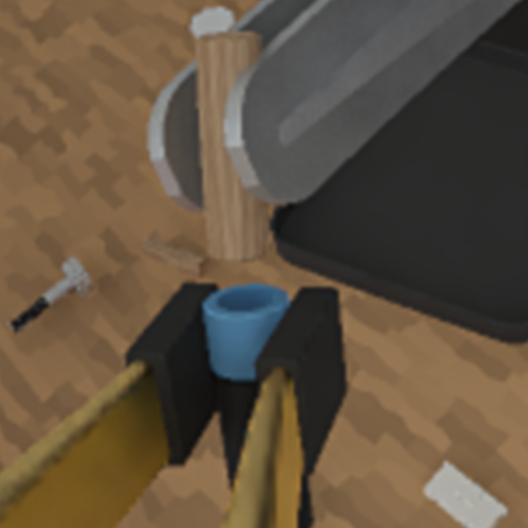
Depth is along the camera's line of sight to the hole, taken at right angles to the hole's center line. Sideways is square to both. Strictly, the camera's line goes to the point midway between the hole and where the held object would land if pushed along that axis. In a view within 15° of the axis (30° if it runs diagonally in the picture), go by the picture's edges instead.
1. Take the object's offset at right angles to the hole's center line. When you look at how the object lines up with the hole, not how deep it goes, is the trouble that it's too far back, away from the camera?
No
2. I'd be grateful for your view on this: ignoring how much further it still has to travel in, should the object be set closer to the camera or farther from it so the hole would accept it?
farther
